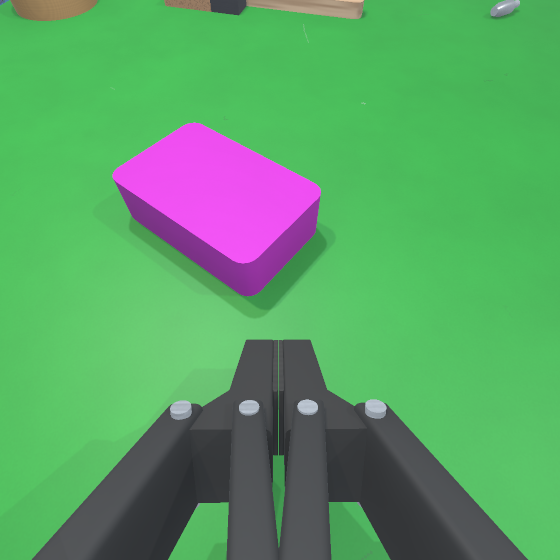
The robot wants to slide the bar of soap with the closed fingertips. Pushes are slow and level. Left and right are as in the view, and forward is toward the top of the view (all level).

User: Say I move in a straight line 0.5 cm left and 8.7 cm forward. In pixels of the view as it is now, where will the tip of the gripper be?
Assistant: (268, 186)

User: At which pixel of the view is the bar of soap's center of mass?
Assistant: (218, 202)

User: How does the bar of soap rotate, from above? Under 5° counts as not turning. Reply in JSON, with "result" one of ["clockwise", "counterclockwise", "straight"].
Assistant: {"result": "counterclockwise"}
